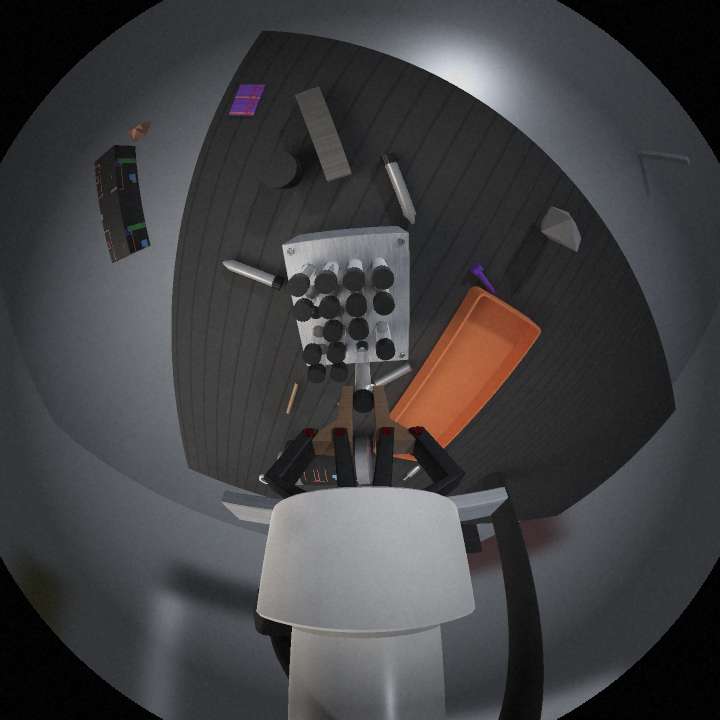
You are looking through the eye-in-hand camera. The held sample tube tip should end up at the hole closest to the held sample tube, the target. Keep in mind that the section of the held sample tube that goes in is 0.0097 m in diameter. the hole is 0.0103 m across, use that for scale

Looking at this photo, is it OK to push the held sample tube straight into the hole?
Yes. It's lined up and straight, so push it straight in.
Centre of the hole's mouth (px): (362, 346)
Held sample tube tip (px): (362, 348)
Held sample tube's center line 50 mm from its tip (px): (363, 393)
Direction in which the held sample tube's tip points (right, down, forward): [0.00, -0.57, 0.82]
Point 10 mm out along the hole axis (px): (362, 353)
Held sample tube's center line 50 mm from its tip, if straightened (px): (362, 393)
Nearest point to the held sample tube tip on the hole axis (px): (362, 348)
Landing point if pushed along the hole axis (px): (362, 346)
